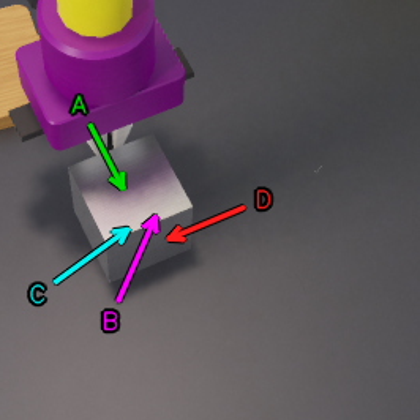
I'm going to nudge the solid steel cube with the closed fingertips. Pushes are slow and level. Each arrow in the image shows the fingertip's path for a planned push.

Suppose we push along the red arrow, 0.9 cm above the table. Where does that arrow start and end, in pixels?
From (243, 207) to (169, 238)

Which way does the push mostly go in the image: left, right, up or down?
left

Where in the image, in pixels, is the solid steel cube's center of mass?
(131, 208)

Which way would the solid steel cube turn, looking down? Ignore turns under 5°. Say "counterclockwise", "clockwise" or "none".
clockwise
